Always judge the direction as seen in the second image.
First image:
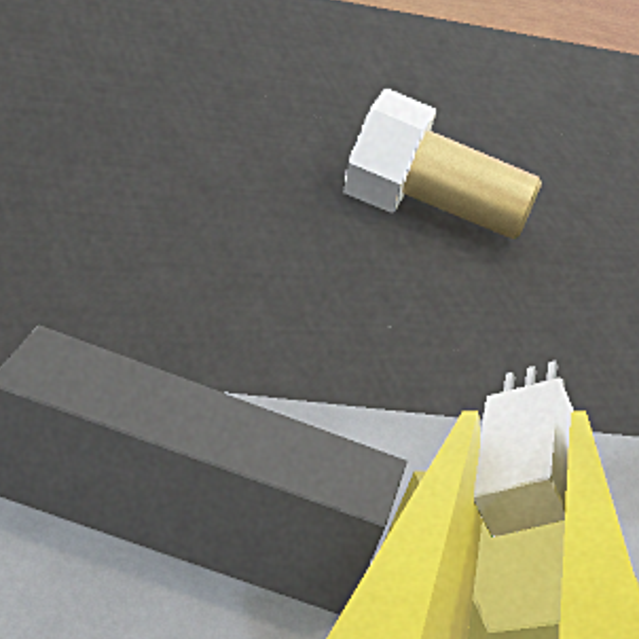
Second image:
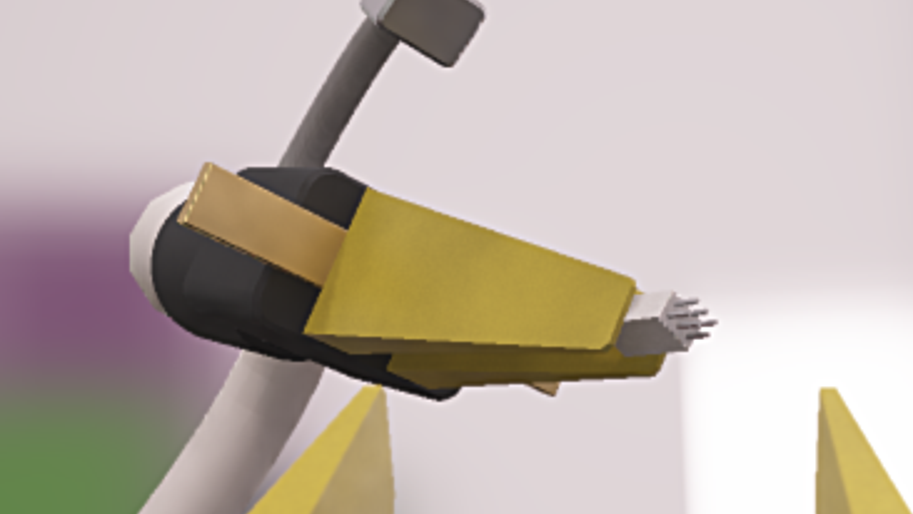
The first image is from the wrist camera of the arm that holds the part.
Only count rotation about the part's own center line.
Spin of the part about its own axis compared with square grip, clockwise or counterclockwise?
clockwise

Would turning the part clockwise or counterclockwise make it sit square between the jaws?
counterclockwise

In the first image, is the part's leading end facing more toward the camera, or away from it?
away
